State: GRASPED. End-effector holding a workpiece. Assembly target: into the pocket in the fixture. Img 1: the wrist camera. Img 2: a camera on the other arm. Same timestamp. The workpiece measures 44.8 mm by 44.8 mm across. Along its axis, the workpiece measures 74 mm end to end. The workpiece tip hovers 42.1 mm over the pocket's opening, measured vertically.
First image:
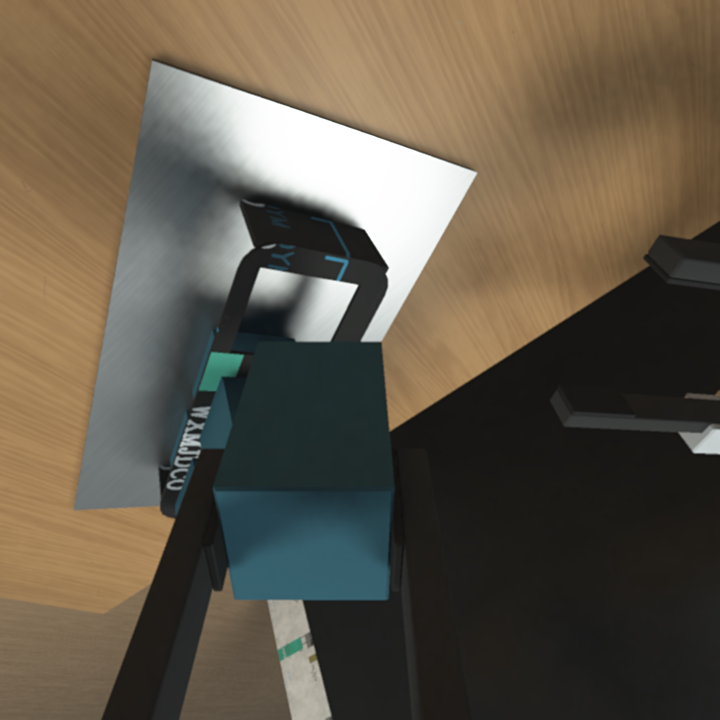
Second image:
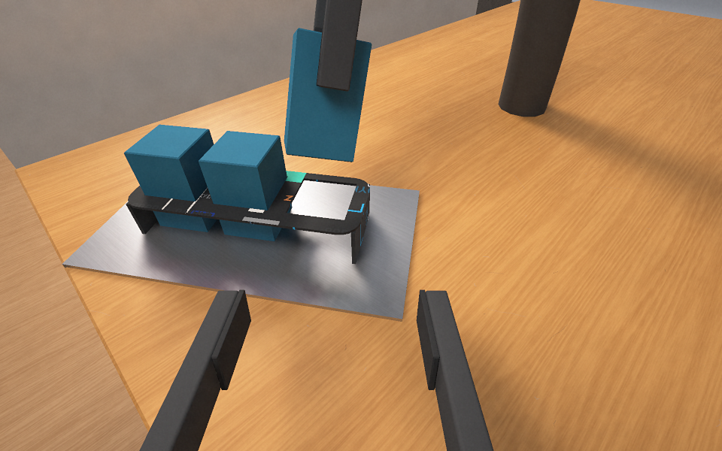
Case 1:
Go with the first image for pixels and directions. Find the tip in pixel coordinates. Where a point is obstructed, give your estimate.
[322, 390]
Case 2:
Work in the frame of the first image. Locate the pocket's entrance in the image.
[294, 319]
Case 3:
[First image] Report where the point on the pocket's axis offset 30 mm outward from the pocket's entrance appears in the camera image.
[312, 367]
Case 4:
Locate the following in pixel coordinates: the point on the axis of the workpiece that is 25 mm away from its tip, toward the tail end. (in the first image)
[318, 432]
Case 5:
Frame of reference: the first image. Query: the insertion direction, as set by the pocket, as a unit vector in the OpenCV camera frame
[-0.31, -0.68, 0.66]
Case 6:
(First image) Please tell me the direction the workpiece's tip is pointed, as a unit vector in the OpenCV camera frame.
[0.00, -0.52, 0.86]
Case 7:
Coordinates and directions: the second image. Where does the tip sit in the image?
[316, 151]
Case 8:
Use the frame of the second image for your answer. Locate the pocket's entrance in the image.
[322, 197]
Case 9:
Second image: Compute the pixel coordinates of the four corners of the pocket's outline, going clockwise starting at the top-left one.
[303, 178], [356, 183], [344, 220], [285, 212]
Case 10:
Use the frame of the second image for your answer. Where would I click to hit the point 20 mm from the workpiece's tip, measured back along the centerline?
[320, 123]
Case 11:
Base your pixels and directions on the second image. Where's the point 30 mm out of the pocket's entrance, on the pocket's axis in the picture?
[319, 165]
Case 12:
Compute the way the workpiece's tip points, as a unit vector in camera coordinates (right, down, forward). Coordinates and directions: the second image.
[-0.16, 0.92, 0.36]
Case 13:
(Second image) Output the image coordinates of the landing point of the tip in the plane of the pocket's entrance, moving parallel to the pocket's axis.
[321, 198]
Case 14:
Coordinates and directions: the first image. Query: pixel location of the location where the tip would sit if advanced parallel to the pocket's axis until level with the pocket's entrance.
[295, 321]
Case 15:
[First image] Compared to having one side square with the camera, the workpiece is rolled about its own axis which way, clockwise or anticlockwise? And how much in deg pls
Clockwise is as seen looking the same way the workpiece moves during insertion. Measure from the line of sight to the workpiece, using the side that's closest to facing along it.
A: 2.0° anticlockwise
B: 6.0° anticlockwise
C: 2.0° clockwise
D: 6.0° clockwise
B
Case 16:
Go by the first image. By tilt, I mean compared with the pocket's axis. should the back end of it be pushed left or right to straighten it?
right
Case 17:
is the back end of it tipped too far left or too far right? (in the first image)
left
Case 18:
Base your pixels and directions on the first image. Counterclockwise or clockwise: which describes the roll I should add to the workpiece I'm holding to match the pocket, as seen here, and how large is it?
Clockwise, 22.2°.
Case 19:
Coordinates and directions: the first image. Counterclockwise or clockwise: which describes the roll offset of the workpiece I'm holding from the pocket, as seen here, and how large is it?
Counterclockwise, 22.2°.
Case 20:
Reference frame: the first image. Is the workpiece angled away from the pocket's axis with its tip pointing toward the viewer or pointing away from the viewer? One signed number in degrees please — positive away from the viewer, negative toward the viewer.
18.1
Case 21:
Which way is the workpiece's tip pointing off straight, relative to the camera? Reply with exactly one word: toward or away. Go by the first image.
away
